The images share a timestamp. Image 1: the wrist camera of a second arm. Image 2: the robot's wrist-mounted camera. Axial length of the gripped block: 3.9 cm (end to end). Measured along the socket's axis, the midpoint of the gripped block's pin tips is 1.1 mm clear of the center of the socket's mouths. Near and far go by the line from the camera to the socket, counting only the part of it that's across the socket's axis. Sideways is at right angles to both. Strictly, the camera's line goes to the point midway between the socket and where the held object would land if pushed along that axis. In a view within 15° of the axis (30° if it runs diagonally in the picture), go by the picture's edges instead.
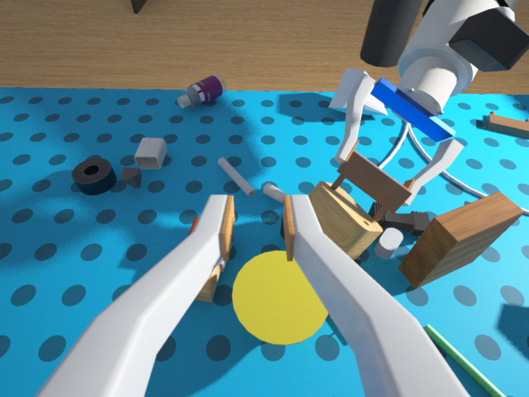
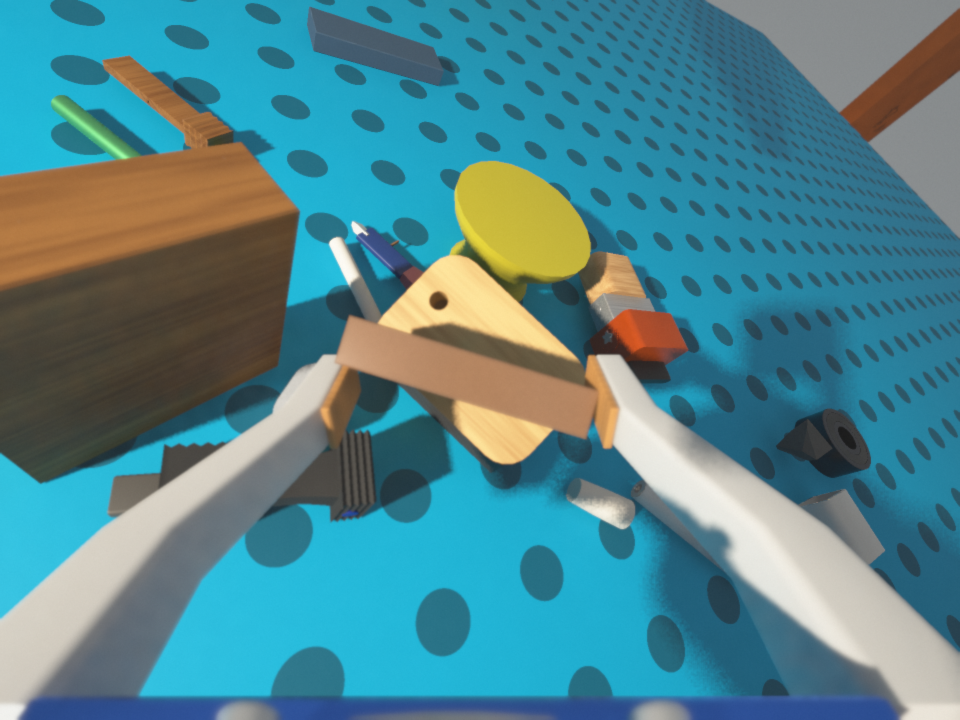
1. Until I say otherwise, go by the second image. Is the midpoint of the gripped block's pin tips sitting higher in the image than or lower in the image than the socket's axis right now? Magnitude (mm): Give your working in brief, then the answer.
Leading end at [469, 377], socket at [490, 350]
Gap along the axis ≈ 1.1 mm
Pushed straight in, it lands at [469, 377]
Its miss has a component of 28.0 px down in the image
Scale that way ≈ 3.03 px/mm
Offset = 28.0 / 3.03 = 9.2 mm
Answer: lower, 9.2 mm
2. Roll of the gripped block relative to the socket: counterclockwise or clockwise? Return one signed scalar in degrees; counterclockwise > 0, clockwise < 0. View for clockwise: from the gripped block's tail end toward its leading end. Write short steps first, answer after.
Across its leading end, its midline runs from [466, 386] to [471, 369]
Matched to the socket, that would run from [463, 384] to [475, 371]
So it's rolled about 27° counterclockwise
Answer: +27
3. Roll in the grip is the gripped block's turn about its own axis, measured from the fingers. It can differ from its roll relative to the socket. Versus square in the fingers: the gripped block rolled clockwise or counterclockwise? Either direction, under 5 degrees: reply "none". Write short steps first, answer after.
Across its leading end, its midline runs from [466, 386] to [471, 369]
Square in the fingers, that would run from [469, 386] to [469, 369]
So it's rolled about 17° clockwise
Answer: clockwise
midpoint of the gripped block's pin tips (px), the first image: [353, 203]
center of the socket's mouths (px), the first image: [348, 204]
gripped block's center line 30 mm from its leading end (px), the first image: [375, 178]
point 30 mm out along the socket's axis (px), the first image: [370, 179]
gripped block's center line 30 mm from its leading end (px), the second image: [468, 377]
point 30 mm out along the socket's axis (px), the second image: [494, 341]
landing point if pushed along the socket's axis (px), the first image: [353, 204]
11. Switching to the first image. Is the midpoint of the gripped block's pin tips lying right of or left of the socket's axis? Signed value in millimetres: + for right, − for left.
+3.4
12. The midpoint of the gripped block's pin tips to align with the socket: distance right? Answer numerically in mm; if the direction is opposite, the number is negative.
-3.4
